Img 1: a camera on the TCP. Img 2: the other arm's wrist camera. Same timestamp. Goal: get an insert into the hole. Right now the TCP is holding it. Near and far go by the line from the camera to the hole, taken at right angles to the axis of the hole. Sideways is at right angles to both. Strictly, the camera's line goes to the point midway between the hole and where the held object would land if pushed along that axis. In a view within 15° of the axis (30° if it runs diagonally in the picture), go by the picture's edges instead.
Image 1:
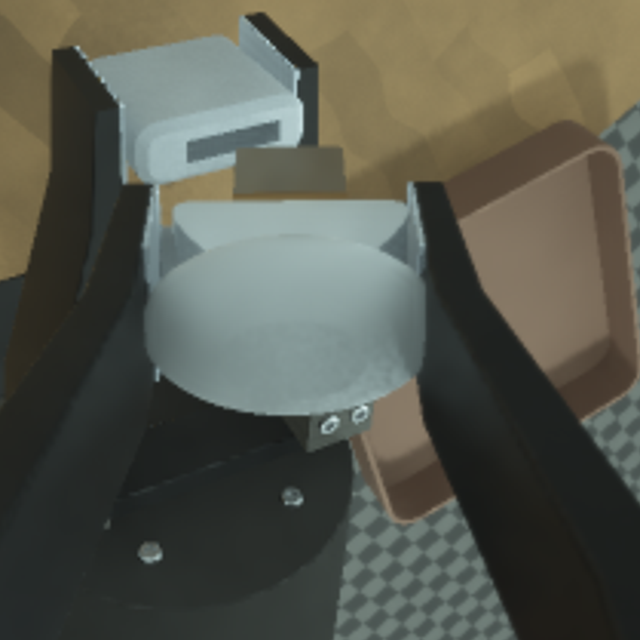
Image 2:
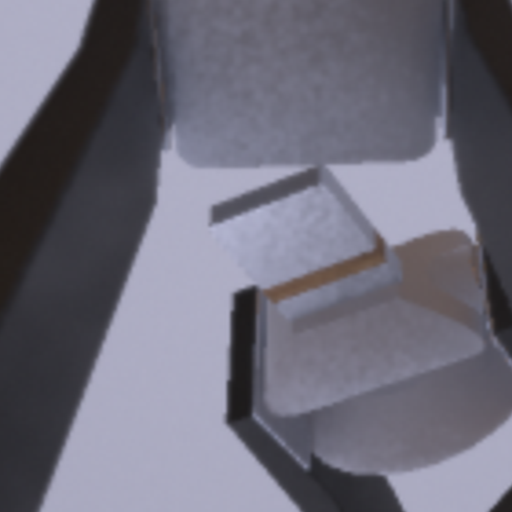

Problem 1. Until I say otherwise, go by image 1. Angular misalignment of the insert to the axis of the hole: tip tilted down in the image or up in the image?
Up

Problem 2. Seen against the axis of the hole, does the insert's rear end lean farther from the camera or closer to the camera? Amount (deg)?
17° closer

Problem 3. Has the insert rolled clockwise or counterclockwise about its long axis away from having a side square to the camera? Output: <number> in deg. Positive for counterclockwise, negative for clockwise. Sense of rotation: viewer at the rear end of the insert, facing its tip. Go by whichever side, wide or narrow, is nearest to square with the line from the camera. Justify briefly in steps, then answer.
Across its tip, its midline runs from x=239, y=156 to x=339, y=155
Square to the camera, that would run from x=239, y=157 to x=339, y=155
So it's rolled about 1° clockwise
So: -1
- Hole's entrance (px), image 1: x=234, y=141
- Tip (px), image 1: x=289, y=156
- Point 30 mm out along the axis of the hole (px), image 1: x=319, y=226
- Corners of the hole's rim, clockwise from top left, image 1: x=186, y=141, x=280, y=119, x=280, y=140, x=187, y=163
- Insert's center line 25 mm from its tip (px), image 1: x=290, y=242
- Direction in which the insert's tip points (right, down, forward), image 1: [-0.03, -0.54, 0.84]
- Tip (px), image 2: x=264, y=195
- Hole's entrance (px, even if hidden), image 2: x=293, y=140
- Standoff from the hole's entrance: 12.3 mm
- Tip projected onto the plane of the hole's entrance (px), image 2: x=260, y=128
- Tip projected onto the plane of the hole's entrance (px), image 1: x=256, y=124
